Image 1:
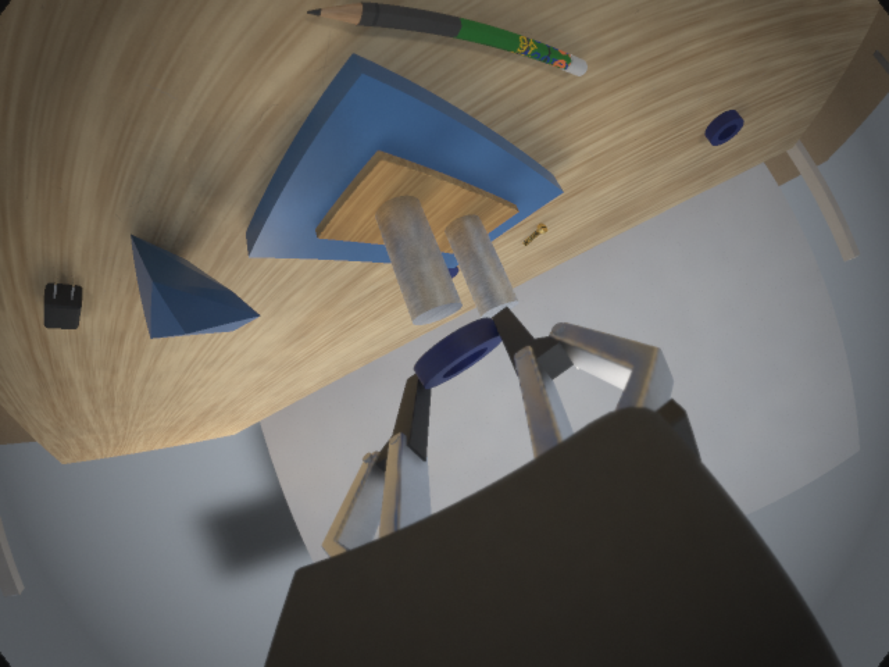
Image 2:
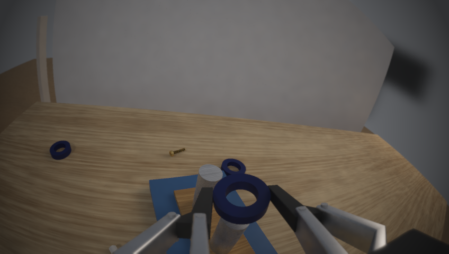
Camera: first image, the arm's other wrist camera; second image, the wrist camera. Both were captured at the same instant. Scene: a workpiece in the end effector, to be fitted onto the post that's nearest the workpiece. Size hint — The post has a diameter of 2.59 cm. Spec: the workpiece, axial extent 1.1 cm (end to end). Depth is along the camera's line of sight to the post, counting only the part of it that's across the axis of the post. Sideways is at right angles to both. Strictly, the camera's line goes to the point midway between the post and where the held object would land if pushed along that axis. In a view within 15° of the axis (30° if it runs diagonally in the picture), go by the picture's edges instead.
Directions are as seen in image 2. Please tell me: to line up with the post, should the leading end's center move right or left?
Right
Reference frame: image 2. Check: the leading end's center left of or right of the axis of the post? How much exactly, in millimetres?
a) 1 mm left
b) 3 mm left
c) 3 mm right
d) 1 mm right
b
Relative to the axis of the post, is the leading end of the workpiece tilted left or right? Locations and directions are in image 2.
Right
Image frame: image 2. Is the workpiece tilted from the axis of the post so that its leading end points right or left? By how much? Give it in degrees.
Right, 11.3 degrees
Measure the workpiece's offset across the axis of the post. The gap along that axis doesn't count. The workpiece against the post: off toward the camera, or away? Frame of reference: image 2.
away
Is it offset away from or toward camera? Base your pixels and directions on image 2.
Away
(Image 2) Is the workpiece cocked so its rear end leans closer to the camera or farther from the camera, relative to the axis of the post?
Closer
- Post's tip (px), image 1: (437, 314)
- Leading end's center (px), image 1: (453, 345)
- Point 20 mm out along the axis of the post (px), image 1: (452, 352)
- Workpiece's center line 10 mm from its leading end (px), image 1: (464, 361)
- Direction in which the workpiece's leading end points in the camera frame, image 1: [-0.54, -0.81, 0.25]
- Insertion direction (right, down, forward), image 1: [-0.35, -0.92, 0.19]
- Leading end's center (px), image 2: (241, 201)
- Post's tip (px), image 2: (236, 217)
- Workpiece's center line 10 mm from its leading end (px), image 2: (241, 193)
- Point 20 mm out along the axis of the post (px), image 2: (243, 204)
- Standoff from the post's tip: 16 mm
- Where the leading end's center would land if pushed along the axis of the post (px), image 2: (235, 211)
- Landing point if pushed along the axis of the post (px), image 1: (441, 315)
